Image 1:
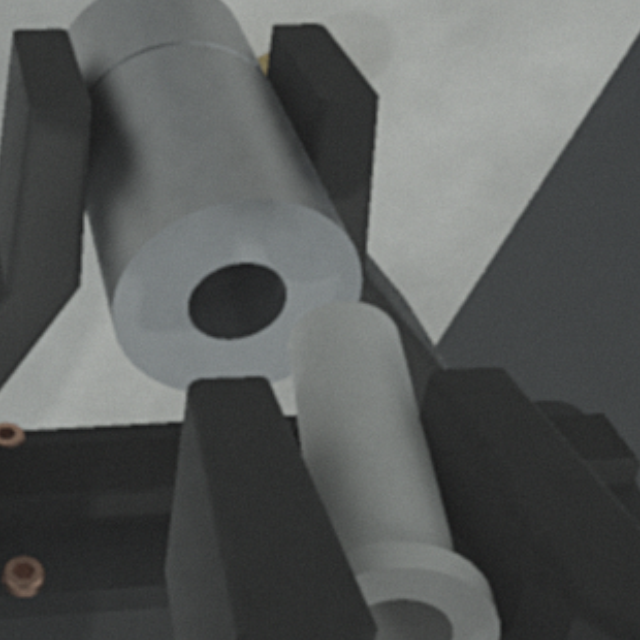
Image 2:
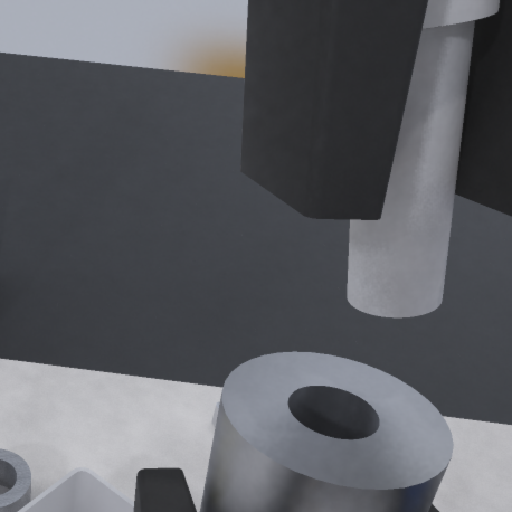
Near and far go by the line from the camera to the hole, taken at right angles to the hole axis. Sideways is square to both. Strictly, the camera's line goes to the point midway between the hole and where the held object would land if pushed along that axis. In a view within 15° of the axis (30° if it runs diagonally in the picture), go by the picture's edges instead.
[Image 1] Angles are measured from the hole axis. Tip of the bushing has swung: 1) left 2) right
2
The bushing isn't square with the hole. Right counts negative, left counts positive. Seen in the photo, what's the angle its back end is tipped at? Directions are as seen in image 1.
9.0°
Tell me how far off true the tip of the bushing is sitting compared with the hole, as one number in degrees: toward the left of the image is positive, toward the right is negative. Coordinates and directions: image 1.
-9.0°
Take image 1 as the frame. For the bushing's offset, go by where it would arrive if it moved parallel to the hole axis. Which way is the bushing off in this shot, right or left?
It's off to the right.
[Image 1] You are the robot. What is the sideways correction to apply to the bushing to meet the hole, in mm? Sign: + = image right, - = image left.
-6.9 mm
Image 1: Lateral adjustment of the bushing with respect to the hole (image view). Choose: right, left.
Left
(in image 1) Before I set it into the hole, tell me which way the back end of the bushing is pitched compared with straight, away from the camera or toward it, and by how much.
Toward the camera by 7.2°
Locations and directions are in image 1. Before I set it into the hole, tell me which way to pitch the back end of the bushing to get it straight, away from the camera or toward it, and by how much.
Away from the camera by 7.2°
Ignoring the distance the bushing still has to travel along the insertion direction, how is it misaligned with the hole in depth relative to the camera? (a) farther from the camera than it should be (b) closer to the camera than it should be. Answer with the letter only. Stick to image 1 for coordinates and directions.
b
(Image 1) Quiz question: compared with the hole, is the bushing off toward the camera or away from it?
Toward it
